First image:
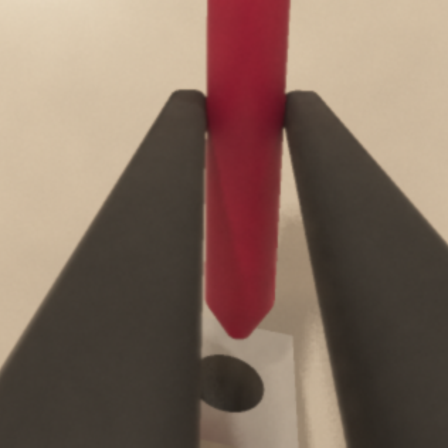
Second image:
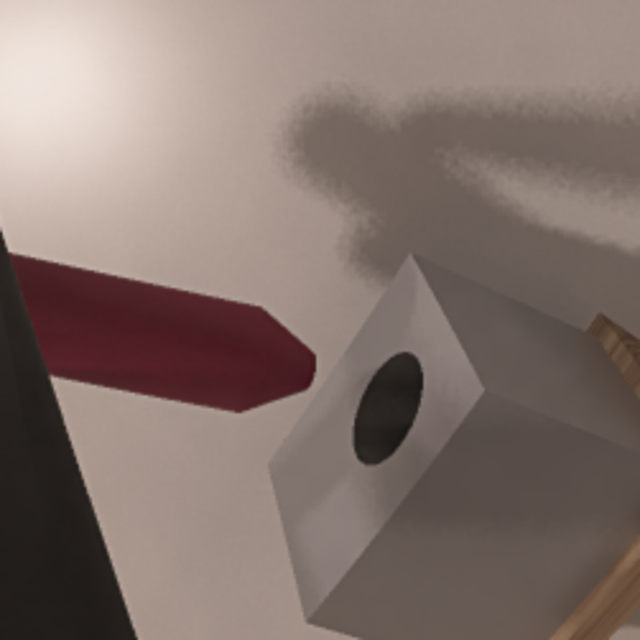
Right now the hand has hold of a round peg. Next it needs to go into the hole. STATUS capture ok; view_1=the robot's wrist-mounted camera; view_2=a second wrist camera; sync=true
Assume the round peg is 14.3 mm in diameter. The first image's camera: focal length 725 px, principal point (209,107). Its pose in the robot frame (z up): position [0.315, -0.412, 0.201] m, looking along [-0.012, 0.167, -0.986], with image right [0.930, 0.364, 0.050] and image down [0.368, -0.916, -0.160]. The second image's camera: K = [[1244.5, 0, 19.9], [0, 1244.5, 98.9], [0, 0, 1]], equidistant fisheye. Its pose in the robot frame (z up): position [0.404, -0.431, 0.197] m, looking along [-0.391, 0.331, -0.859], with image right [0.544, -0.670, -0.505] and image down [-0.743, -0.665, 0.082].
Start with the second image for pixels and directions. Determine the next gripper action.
Swing the round peg's tail end 10.2 deg toward the top of the picture and 4.4 deg toward the viewer, pivoting on its leading end. Move the round peg 0.8 mm toward the bottom of the picture and 2.1 mm toward the viewer. Then push it straight in.
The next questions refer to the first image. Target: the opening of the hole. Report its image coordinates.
(227,382)
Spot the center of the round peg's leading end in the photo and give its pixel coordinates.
(238,331)
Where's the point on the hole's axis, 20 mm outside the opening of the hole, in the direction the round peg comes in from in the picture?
(247,308)
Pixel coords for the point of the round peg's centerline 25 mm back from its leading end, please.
(241,230)
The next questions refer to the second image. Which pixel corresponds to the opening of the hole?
(387,408)
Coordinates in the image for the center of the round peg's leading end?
(308,371)
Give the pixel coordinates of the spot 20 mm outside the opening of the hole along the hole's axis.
(262,359)
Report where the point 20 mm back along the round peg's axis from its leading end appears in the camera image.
(165,343)
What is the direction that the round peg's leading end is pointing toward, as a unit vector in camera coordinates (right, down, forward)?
[0.97, 0.23, 0.08]
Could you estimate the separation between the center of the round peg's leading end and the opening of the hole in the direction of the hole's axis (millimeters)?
12.2
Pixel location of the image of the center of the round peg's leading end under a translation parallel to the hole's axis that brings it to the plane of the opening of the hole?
(382,400)
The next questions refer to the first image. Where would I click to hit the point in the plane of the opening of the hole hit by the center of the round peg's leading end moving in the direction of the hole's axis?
(226,374)
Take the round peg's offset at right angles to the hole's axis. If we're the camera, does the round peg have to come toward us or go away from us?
toward us
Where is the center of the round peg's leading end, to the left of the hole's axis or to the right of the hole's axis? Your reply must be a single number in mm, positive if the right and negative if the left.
-0.5
